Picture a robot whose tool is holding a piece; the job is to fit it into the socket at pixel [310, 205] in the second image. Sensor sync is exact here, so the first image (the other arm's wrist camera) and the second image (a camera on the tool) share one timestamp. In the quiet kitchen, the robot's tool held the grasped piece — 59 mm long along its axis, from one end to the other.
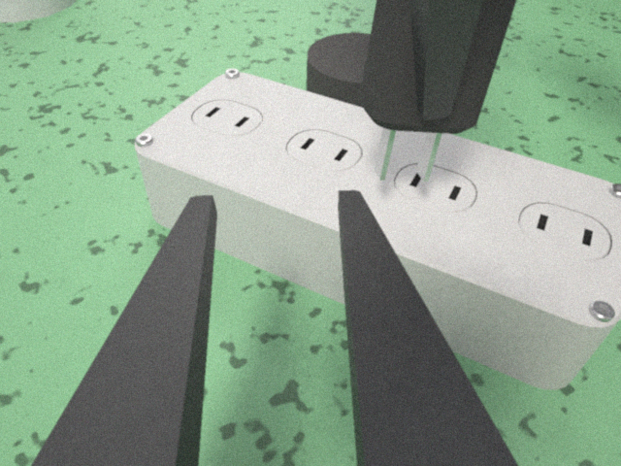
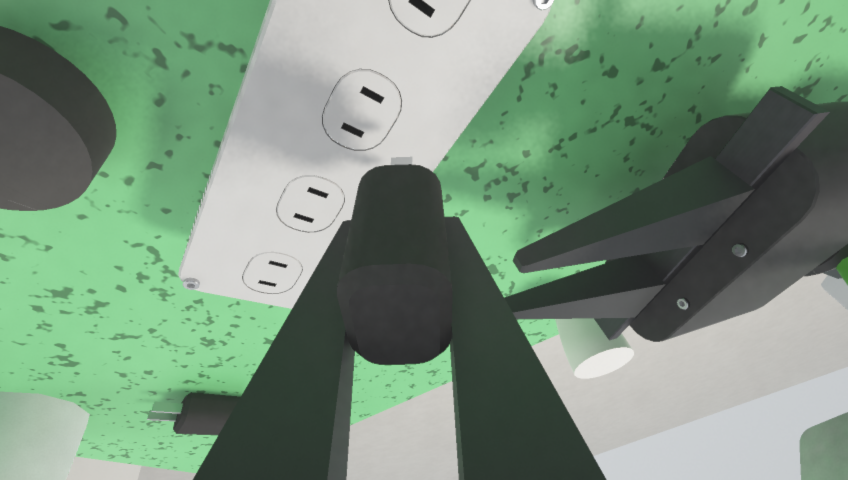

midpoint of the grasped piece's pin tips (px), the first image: (400,176)
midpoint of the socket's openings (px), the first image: (324,149)
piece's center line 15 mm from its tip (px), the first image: (413,126)
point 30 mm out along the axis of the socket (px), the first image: (329,67)
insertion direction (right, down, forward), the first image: [-0.03, 0.70, 0.71]
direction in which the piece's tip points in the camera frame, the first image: [-0.12, 0.82, 0.57]
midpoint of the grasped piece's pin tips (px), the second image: (403,177)
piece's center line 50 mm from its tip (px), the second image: (398,295)
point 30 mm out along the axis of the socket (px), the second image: (310,268)
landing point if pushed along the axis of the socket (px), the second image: (397,154)
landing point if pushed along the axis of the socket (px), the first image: (394,210)
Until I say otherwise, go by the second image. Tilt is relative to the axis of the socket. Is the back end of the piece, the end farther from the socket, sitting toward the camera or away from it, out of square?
Toward the camera
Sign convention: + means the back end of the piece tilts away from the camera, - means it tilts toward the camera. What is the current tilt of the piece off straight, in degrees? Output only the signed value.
-6
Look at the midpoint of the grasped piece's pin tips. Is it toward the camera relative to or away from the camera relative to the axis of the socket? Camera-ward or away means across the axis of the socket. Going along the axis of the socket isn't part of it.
toward
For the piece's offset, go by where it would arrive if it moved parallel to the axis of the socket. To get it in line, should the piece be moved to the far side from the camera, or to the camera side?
To the far side from the camera, 18.3 mm.
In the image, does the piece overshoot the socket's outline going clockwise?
No.
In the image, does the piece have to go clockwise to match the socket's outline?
Yes.
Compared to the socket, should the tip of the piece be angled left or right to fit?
Left.
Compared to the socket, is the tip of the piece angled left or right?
Right.
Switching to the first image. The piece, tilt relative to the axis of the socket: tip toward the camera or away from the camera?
toward
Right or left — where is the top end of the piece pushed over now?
It is pushed over to the right.
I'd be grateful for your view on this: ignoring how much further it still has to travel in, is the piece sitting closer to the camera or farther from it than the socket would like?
closer
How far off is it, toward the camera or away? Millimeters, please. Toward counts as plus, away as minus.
+26.7 mm
